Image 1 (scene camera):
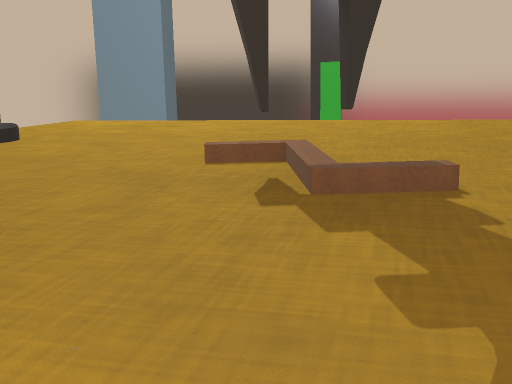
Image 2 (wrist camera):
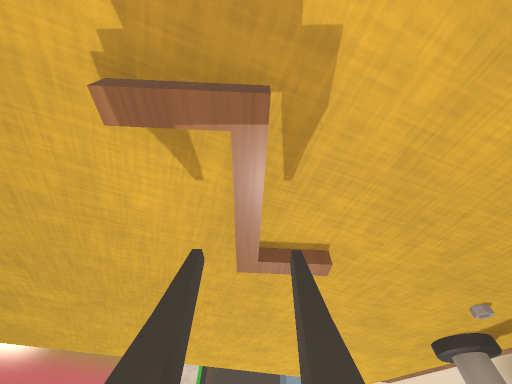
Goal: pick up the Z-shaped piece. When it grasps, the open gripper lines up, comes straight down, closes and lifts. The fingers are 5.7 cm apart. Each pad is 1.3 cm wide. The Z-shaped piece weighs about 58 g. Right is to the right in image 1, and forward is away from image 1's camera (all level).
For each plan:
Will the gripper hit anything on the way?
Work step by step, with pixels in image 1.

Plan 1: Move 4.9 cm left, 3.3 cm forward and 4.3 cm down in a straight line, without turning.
Path of the gripper's tip: (305, 110) to (241, 162)
Height above the table: 4.5 cm to 0.2 cm
After 5.1 cm, a finger hits the Z-shaped piece at (299, 145).
Answer: Yes
